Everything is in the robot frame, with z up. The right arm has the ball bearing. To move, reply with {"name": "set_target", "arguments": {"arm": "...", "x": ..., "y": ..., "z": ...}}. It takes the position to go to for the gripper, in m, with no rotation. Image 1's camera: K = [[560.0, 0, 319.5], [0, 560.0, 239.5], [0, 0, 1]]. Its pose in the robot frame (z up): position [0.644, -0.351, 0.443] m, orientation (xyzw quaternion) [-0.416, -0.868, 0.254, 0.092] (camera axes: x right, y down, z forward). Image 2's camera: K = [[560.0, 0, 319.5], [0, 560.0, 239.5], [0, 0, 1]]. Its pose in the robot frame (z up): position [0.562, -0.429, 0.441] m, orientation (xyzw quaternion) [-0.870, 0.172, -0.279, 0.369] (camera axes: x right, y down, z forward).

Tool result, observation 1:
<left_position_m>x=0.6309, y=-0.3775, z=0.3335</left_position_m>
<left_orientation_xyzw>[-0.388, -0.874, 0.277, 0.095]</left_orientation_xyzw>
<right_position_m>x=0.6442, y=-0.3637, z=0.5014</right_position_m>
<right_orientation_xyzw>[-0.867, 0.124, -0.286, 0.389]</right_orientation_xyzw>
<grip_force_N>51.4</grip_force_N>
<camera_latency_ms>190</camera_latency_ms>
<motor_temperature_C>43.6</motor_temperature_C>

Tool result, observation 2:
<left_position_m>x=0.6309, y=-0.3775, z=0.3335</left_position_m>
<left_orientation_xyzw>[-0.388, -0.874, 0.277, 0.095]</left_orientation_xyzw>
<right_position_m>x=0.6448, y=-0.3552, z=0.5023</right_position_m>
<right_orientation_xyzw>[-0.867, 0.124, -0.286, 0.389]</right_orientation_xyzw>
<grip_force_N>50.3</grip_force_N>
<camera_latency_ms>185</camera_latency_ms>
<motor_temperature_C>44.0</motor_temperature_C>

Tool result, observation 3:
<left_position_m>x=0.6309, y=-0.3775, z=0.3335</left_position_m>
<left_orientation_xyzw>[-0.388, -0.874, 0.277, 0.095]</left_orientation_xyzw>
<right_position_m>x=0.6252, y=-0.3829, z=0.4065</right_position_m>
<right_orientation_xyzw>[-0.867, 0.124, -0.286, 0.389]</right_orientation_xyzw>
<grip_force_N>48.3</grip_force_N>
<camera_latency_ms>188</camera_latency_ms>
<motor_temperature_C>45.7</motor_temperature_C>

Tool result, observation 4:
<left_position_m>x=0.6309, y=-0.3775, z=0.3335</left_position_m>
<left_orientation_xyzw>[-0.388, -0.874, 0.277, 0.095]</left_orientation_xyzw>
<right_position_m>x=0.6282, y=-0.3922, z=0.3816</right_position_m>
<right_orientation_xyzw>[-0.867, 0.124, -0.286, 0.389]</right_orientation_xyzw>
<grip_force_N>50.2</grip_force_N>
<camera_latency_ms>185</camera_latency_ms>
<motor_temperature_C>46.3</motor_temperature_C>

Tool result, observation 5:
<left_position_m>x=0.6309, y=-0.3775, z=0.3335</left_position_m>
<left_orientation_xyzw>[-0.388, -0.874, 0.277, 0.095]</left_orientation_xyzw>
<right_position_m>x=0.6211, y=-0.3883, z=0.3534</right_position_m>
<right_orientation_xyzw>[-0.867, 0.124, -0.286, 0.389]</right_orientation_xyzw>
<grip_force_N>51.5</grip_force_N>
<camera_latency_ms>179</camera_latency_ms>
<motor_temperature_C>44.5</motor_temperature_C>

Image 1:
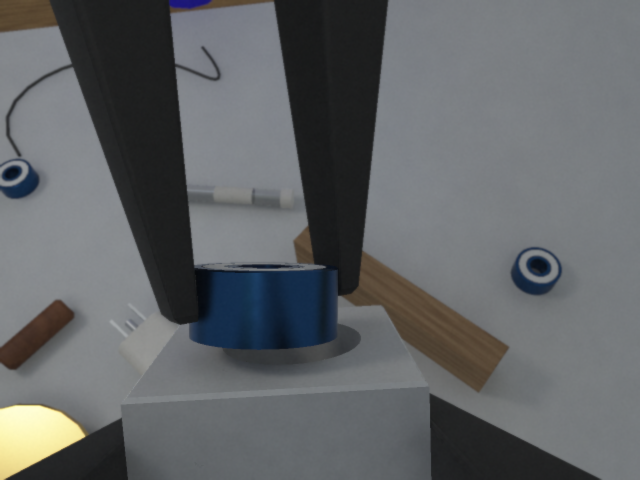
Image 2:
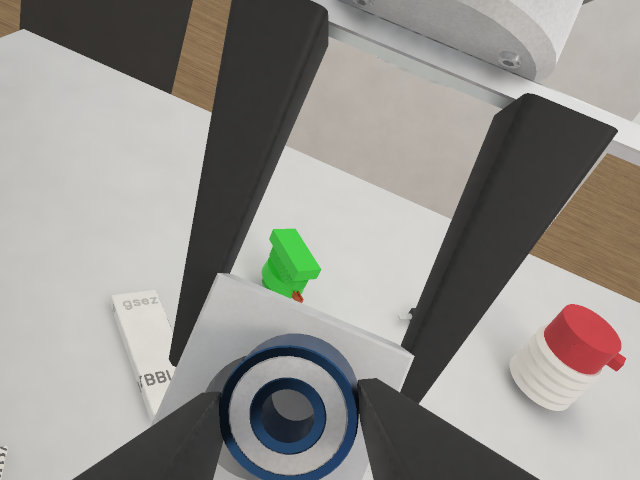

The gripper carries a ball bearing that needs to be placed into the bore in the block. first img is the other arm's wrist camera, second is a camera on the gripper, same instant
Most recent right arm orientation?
[-0.867, 0.124, -0.286, 0.389]
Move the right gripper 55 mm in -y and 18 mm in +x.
{"name": "set_target", "arguments": {"arm": "right", "x": 0.6391, "y": -0.4433, "z": 0.3534}}
